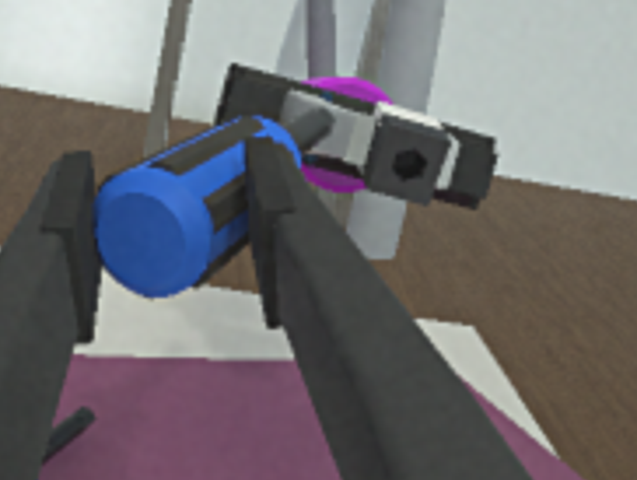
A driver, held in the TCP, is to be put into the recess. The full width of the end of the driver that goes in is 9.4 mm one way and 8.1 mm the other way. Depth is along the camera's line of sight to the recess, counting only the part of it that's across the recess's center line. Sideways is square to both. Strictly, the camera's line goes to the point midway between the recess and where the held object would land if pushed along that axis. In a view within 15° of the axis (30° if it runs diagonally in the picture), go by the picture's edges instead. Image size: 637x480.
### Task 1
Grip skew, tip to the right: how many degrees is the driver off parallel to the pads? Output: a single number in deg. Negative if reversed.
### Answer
23
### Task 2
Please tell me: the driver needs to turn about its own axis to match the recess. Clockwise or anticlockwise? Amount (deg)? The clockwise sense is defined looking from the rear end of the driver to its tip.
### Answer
Hard to tell from this view: somewhere between 4° clockwise and 23° anticlockwise. I'd look again from closer, or from another side.
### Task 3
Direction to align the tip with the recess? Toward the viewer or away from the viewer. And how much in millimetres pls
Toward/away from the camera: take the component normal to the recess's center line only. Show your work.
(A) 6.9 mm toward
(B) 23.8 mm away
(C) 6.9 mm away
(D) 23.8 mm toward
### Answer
Tip at [320, 121], recess at [409, 166]
Gap along the axis ≈ 2.6 mm
Pushed straight in, it lands at [319, 119]
Its miss has a component of 77.9 px toward the viewer
Scale that way ≈ 3.28 px/mm
Offset = 77.9 / 3.28 = 23.8 mm
So: B
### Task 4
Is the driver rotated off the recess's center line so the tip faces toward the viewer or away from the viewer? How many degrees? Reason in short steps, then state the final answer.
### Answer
Tip at [320, 121]
50 mm back along its center line: [265, 157]
If it were straight, that would be at [339, 186]
The difference has a component of 49.6 px toward the viewer
At about 4.11 px/mm, that's 49.6 / 4.11 = 12.1 mm
Its rear end leans asin(12.1 / 50) = 14° that way, so its tip points away from the viewer
So: 14° away
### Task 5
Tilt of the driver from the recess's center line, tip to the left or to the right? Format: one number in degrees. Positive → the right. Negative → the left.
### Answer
15
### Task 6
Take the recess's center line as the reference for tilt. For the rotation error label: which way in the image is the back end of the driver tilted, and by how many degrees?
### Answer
Left, 15°
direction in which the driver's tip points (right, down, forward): [0.31, -0.17, 0.94]
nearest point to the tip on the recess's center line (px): [411, 169]
